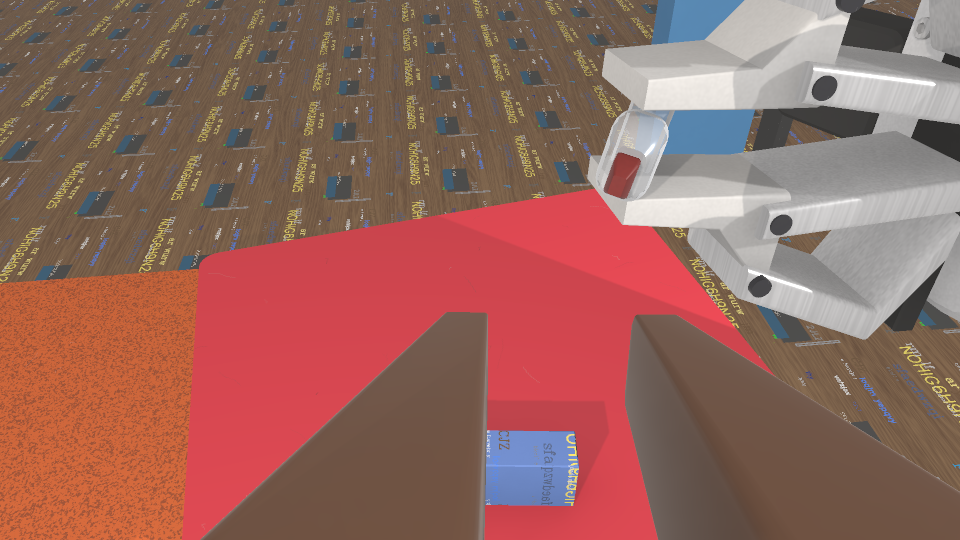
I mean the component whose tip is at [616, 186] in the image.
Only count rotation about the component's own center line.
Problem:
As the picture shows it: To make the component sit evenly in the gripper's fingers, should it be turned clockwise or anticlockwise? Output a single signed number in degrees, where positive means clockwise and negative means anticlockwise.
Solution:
-10
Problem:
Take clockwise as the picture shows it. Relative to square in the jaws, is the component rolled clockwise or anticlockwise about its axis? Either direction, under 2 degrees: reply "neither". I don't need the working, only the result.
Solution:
clockwise
